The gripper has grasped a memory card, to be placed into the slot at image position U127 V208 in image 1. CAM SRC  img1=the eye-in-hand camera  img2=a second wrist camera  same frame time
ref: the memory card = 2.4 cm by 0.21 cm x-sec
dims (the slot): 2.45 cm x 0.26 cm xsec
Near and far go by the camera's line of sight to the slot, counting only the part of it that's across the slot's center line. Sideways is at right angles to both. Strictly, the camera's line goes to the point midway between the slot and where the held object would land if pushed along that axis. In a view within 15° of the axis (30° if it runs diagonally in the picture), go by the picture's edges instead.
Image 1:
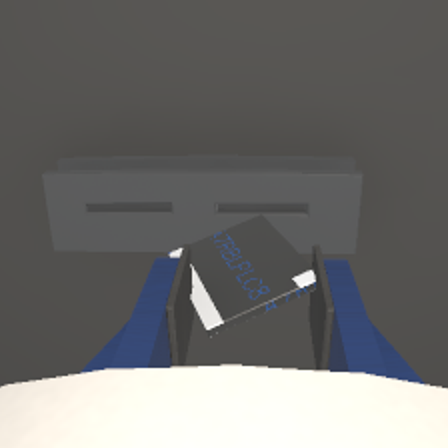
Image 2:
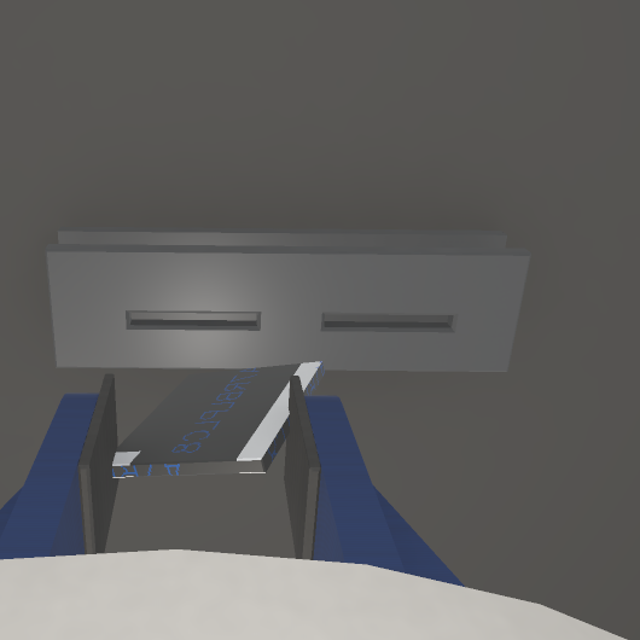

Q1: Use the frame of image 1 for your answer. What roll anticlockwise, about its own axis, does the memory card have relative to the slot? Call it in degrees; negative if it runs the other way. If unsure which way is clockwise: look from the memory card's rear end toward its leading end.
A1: 16
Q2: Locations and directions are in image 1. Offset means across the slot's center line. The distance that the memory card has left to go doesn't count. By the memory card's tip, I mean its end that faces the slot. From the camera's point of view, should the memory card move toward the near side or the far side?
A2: Toward the far side.
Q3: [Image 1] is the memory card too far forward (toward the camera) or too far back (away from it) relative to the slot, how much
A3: too far forward, 11.6 mm
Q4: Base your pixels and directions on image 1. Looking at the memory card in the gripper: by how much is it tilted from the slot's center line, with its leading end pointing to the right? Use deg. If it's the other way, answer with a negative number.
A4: -19
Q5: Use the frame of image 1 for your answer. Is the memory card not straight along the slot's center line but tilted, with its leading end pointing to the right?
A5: no
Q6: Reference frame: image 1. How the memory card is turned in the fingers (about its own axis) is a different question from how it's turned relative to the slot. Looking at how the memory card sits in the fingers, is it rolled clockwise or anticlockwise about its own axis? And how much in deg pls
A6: anticlockwise, 16°
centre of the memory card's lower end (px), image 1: (216, 236)
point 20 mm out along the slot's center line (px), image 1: (109, 240)
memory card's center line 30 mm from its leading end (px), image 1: (262, 302)
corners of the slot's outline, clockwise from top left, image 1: (85, 204), (170, 204), (170, 213), (86, 213)
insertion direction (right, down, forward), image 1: [0.01, -0.44, 0.90]
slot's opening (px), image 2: (389, 322)
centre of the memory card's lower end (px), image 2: (254, 373)
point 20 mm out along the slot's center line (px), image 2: (414, 366)
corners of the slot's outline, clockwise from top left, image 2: (325, 315), (454, 316), (452, 329), (324, 328)
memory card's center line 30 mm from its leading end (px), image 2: (184, 461)
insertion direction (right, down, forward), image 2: [0.01, -0.43, 0.90]
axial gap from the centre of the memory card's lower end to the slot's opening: 20.4 mm
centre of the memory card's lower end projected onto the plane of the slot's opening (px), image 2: (249, 327)
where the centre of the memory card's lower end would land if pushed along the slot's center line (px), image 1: (222, 204)
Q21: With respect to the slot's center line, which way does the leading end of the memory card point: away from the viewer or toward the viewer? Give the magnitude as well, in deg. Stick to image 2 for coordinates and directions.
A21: away, 8°
